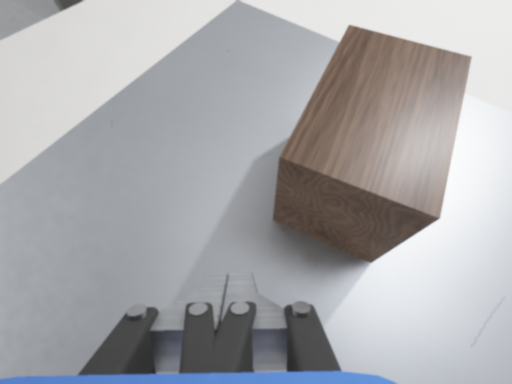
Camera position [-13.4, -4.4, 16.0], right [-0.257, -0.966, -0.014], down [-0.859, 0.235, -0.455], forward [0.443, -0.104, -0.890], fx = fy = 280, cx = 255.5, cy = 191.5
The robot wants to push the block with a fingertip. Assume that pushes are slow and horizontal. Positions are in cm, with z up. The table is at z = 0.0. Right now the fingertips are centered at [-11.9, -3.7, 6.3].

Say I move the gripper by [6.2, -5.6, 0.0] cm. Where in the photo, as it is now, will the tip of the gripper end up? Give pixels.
[320, 114]

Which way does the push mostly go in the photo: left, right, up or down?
up

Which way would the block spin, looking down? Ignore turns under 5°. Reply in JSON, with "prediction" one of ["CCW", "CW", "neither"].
{"prediction": "CW"}
